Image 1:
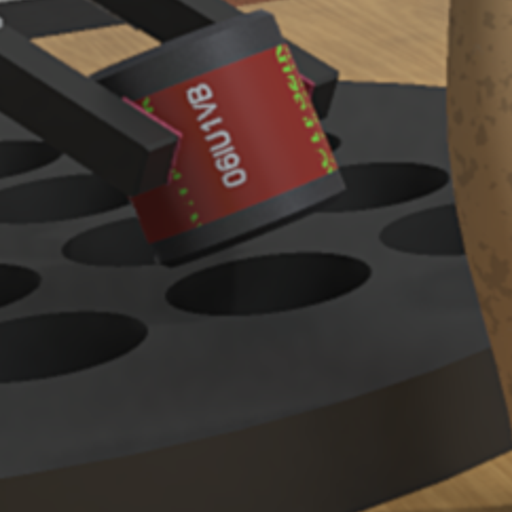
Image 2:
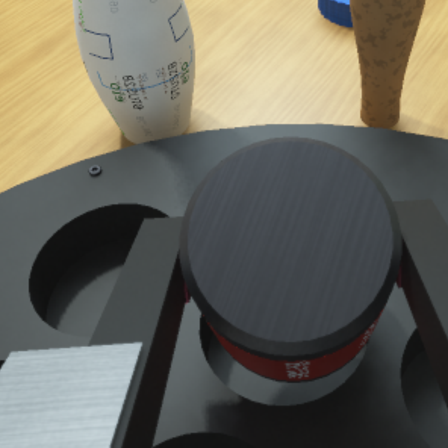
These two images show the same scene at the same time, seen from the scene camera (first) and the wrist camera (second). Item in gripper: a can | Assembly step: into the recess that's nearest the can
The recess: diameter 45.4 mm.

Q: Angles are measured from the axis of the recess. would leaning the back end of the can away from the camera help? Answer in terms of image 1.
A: no
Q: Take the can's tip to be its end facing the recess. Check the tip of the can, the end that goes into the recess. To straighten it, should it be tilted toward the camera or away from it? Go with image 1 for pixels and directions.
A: Away from it
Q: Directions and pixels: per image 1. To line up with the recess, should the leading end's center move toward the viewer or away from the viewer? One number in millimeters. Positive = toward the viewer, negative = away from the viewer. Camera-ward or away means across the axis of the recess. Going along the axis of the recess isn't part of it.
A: -2.5
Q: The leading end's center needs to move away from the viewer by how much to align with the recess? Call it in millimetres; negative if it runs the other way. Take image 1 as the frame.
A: 2.5
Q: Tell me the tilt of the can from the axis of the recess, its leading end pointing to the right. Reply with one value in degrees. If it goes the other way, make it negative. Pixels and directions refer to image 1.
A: 15
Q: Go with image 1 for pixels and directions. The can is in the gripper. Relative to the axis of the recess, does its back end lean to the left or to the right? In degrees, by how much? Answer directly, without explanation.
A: left, 15°
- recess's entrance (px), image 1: (269, 283)
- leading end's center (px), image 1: (255, 233)
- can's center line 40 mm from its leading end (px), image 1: (184, 63)
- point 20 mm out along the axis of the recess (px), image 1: (257, 196)
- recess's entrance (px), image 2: (284, 318)
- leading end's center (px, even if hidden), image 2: (293, 289)
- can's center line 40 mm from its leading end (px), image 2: (290, 241)
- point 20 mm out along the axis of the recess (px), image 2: (280, 274)
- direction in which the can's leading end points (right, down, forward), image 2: [0.02, 0.51, 0.86]
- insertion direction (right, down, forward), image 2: [0.04, 0.77, 0.63]
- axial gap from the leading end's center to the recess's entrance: 12.4 mm
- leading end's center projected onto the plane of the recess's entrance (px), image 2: (295, 316)
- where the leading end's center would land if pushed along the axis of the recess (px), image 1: (262, 287)
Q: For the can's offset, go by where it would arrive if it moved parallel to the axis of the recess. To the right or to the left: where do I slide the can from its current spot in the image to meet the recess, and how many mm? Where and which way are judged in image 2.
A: To the left, 2.9 mm
